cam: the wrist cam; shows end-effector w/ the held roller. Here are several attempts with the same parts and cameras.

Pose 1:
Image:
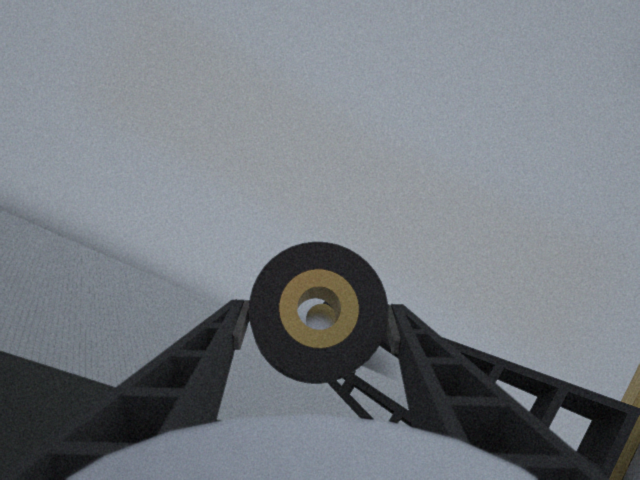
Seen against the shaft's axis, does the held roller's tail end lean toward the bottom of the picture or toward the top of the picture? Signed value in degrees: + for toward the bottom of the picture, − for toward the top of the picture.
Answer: +0.3

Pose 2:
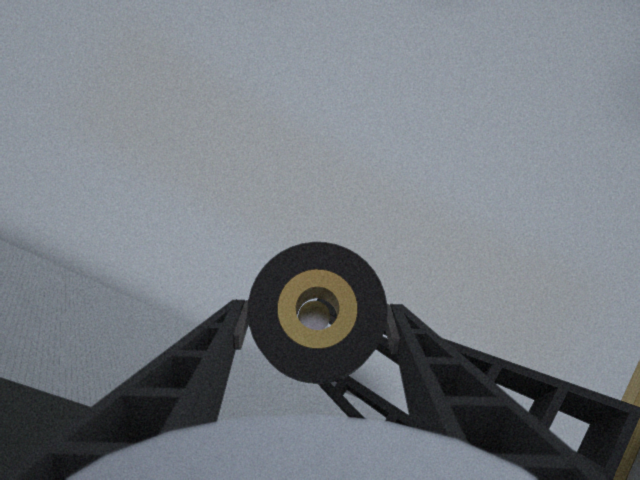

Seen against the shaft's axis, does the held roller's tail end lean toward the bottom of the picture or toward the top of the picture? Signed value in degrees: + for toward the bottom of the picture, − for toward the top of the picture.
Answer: +3.3

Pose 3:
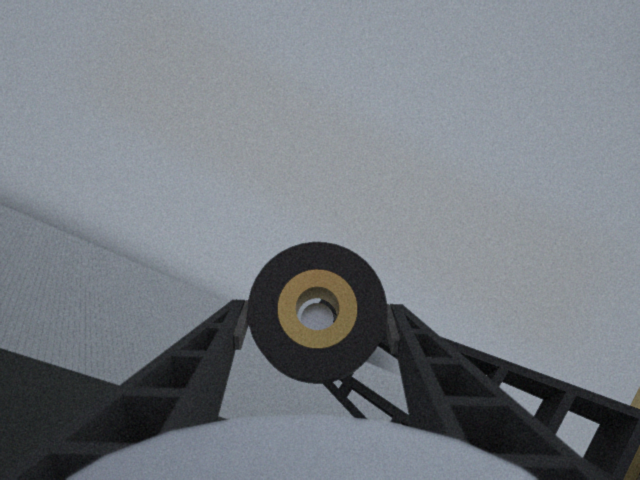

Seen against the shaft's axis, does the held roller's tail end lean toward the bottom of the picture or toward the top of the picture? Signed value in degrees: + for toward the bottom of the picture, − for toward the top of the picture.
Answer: 0.0

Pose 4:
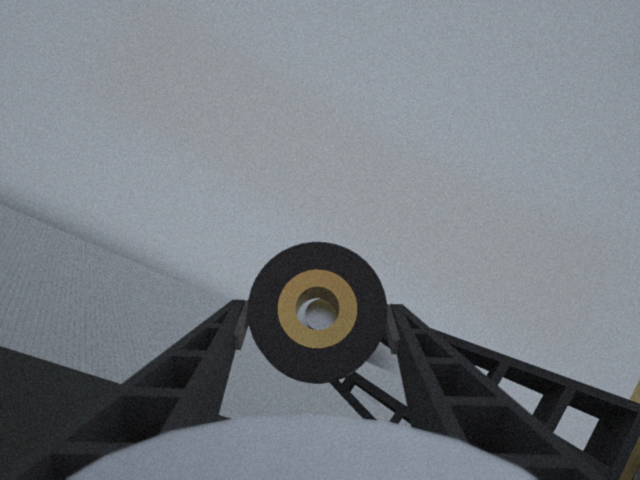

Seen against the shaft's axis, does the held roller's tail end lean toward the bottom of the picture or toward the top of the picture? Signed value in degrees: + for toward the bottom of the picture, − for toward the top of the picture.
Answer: 0.0

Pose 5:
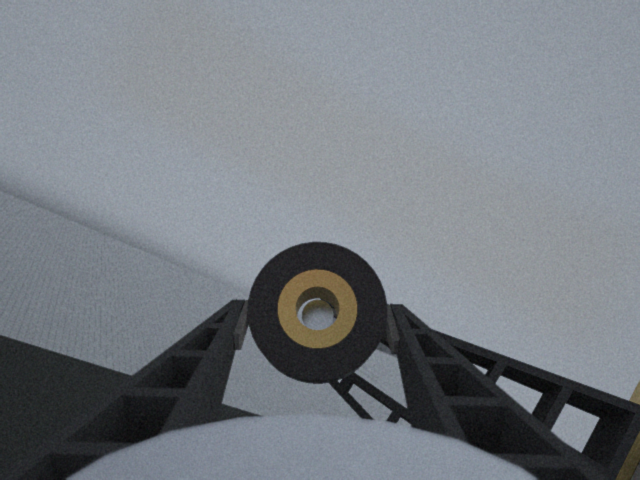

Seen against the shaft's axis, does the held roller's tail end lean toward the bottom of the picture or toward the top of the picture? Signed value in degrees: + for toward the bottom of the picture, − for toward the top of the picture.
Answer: -1.0
